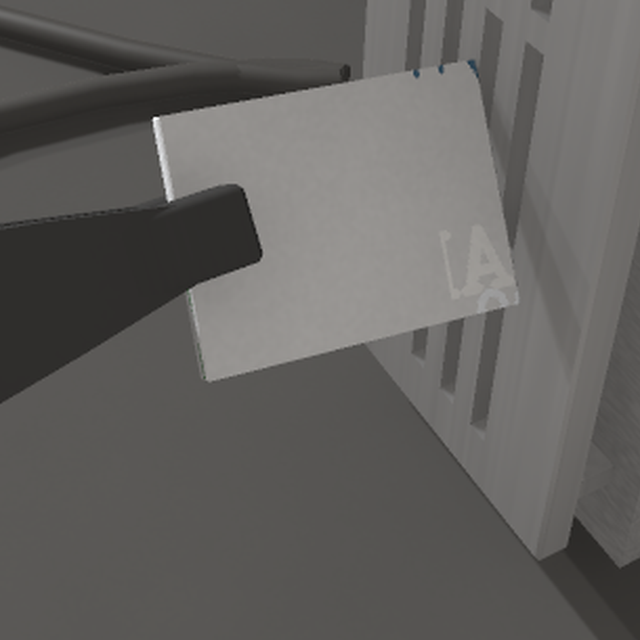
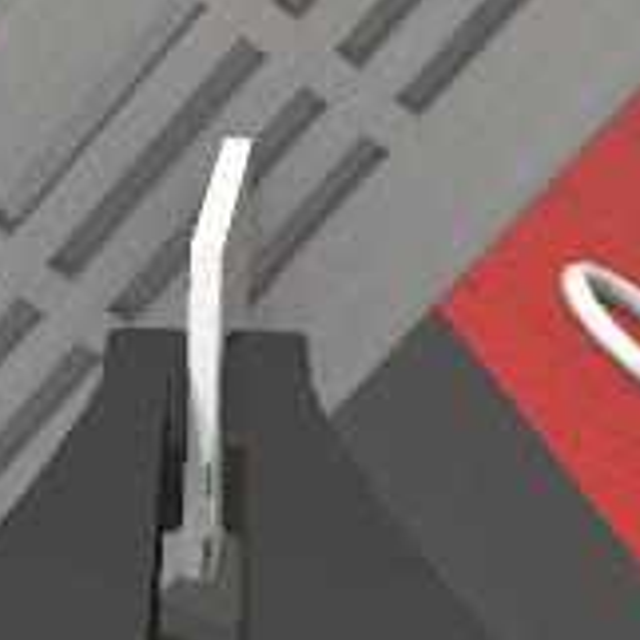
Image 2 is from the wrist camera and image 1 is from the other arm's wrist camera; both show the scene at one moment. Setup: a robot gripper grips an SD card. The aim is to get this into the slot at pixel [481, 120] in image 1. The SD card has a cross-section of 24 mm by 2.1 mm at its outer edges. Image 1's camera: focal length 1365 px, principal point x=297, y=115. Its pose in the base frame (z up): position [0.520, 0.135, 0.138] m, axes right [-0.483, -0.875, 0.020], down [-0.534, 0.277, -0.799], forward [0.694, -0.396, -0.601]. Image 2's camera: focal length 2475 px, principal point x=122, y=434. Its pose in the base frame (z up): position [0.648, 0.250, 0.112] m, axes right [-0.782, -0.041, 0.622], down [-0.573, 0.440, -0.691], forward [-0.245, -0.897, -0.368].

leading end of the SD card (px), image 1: x=493, y=180
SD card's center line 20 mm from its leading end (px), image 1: x=303, y=222
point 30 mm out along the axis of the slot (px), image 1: x=206, y=212
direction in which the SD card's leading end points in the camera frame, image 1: [0.93, -0.18, 0.33]
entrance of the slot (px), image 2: x=215, y=209
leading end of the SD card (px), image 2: x=233, y=285
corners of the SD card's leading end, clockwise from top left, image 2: x=225, y=137, x=252, y=139, x=241, y=427, x=216, y=426
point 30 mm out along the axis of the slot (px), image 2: x=212, y=366
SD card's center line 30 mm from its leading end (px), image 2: x=203, y=408
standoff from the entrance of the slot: 1.5 mm
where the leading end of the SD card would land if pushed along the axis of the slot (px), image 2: x=233, y=278
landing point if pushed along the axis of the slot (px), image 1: x=506, y=176

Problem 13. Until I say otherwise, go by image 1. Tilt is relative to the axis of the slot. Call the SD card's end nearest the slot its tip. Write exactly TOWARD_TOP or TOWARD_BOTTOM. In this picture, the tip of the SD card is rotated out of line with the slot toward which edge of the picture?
TOWARD_BOTTOM

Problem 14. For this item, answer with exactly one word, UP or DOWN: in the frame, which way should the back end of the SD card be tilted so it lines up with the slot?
DOWN

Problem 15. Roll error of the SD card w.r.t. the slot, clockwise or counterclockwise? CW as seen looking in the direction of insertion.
counterclockwise

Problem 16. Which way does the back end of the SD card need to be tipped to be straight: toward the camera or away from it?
The back end needs to be tipped toward the camera.

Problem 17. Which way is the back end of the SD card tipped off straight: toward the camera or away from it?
The back end is tipped away from the camera.

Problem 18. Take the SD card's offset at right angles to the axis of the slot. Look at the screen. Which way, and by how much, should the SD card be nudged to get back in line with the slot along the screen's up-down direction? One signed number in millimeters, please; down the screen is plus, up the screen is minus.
-6.0 mm

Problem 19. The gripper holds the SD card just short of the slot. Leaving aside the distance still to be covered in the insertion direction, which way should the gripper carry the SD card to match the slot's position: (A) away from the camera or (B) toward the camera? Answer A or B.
A

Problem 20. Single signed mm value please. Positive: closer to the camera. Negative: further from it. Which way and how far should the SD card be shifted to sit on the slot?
-0.8
